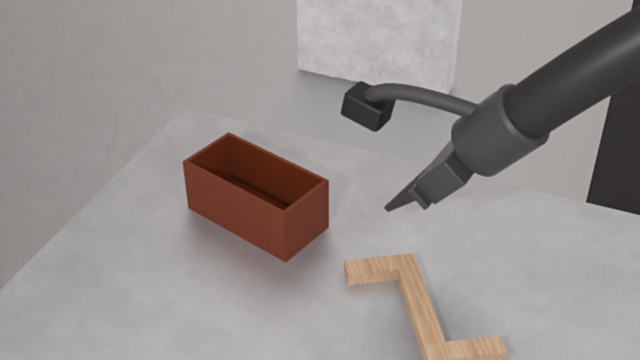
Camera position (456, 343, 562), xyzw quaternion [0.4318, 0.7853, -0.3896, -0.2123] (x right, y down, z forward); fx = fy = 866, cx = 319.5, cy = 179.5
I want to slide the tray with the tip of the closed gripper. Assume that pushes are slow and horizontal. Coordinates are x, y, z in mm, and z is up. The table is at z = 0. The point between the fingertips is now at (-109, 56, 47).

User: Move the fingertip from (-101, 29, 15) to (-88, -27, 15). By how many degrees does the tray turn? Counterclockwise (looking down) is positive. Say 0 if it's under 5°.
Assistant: 0
